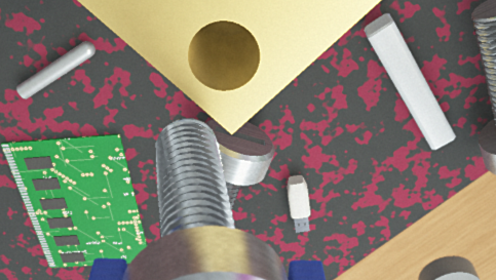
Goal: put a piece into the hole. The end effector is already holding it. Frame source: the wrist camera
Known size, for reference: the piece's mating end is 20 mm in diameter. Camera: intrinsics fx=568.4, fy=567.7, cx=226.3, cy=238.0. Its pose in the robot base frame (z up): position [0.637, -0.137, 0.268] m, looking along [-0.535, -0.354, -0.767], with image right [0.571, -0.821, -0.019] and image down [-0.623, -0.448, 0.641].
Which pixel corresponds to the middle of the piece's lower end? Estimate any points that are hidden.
[186, 144]
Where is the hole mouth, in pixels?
[224, 57]
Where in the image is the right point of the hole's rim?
[259, 61]
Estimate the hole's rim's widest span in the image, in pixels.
73 px
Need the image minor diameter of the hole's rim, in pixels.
70 px
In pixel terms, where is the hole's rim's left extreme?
[187, 52]
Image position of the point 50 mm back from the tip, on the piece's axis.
[199, 246]
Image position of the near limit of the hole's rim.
[228, 20]
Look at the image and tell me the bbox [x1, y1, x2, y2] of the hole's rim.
[187, 20, 260, 90]
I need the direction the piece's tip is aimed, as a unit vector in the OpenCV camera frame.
[-0.12, -0.64, 0.76]
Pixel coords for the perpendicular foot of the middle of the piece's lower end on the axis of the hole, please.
[223, 64]
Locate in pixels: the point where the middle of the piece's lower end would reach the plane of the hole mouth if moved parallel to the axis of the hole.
[187, 137]
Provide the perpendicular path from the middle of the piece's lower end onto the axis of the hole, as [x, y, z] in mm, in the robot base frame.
[28.8, 5.6, 0.0]
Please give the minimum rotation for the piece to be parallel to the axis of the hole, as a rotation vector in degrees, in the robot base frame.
[-6, -4, 0]
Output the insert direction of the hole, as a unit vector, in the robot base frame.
[0.00, 0.00, -1.00]
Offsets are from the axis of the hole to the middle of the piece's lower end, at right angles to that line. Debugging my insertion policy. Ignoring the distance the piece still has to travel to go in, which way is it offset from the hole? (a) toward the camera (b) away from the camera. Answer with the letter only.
b
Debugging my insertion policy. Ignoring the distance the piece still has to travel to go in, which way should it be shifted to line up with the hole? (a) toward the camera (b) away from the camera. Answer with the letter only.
a
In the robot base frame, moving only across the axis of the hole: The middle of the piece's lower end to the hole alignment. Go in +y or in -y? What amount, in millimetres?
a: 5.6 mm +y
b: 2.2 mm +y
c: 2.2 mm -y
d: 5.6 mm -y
a
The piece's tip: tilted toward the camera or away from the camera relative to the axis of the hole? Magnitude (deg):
Away, 1.0°
